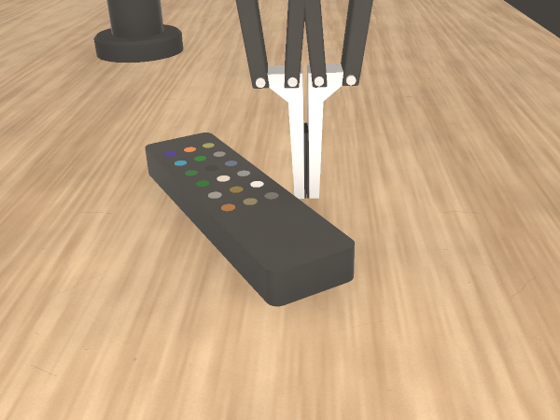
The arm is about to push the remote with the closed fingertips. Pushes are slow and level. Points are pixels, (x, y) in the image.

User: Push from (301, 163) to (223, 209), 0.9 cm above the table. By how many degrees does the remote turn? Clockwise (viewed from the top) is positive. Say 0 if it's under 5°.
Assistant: 0
